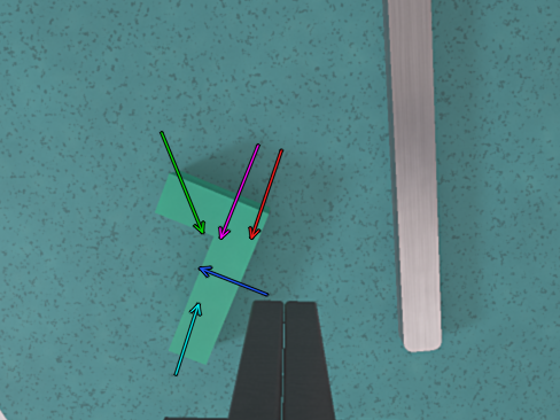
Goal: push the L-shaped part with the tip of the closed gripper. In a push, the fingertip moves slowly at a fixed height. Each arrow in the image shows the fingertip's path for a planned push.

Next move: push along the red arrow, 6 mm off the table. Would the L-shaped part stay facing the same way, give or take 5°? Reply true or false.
false

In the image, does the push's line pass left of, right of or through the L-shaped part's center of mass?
Right of it

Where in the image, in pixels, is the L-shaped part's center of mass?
(213, 258)

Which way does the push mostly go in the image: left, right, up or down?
down

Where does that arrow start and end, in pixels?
From (281, 150) to (251, 237)
